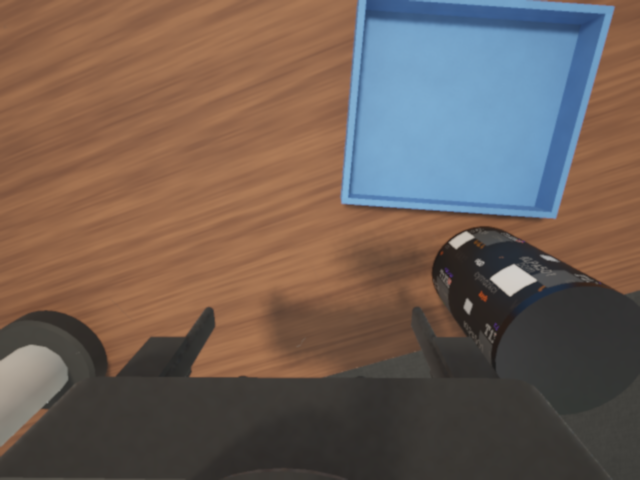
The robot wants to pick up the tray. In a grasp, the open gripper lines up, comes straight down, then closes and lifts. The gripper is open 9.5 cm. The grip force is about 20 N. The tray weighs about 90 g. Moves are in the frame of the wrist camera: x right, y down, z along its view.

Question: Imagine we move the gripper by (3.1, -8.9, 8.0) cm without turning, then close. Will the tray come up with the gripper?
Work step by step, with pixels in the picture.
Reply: Open fingertips: (291, 169) and (423, 167)
Their height above the table: 0.7 cm
Way in: clear.
The fingers overlap it by 1.6 cm from their tips.
Width at the pads: 0.3 cm
Once gripped, the pads press on it head-on.
Weight: about 90 g
Center of mass: (456, 114), 8.4 cm horizontally from the middle of where it's gripped
The pads can hold that.
Answer: Yes.

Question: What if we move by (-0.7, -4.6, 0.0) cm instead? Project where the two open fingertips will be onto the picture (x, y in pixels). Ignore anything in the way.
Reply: (200, 223) and (396, 222)

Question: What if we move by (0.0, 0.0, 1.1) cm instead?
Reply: (222, 311) and (405, 311)

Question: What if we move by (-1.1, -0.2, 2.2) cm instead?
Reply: (208, 303) and (380, 303)

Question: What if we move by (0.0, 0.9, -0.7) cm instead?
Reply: (210, 339) and (415, 339)
